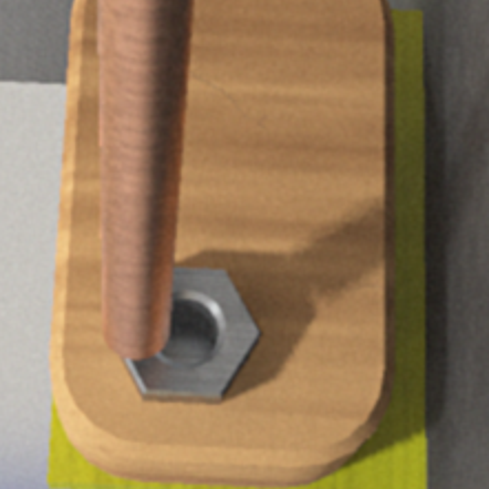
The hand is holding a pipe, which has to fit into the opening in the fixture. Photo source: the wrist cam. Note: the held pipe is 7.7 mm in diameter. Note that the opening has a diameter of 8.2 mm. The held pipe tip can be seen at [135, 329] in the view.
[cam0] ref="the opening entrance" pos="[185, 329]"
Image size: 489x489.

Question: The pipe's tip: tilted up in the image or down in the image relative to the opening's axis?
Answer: Down
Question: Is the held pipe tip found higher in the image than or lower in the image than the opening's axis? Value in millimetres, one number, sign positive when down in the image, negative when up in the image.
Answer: +2.3
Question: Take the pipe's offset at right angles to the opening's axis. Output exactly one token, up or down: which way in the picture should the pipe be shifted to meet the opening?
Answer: up
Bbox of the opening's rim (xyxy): [151, 296, 219, 362]
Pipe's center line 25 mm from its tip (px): [139, 209]
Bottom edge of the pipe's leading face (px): [135, 359]
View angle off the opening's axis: 15 deg
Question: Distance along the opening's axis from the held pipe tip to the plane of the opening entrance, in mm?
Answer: Hard to tell when looking along the axis: roughly 0 to 14 mm. A side view would help.
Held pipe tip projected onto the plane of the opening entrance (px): [135, 347]
